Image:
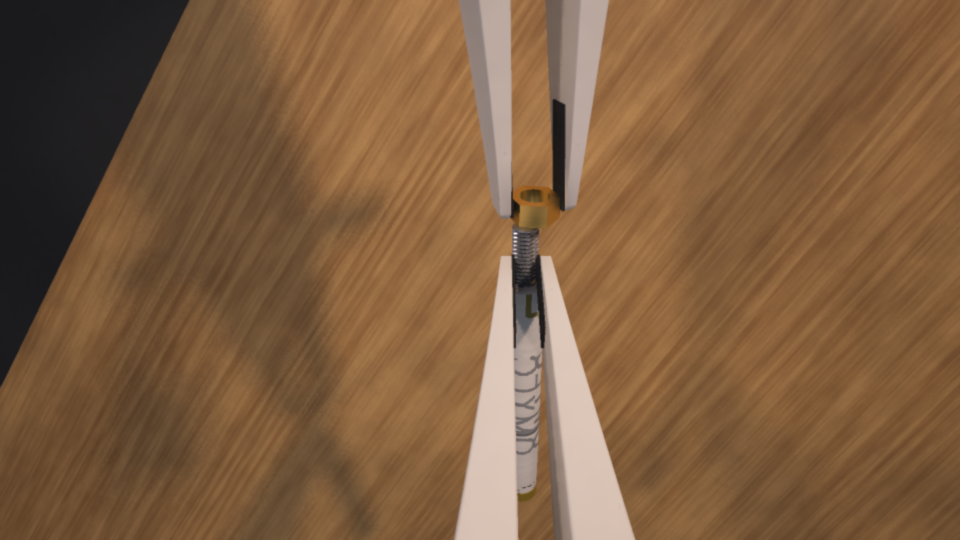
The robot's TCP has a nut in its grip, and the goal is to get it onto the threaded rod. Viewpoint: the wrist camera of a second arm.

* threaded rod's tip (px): (525, 225)
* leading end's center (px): (533, 217)
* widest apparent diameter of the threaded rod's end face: 27 px
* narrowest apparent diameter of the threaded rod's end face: 12 px
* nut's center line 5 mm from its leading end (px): (534, 201)
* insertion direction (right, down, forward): [0.02, 0.85, 0.52]
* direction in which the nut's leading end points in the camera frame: [-0.01, 0.84, 0.54]
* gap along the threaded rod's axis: 2.2 mm
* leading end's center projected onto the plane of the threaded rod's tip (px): (533, 224)
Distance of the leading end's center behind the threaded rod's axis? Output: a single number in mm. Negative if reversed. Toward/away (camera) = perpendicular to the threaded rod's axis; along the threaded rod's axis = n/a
0.7
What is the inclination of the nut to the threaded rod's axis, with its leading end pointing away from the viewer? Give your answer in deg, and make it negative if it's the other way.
1
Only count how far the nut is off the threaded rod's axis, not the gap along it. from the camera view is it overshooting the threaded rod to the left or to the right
to the right
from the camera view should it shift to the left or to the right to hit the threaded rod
to the left
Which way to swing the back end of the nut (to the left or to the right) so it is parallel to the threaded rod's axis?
left
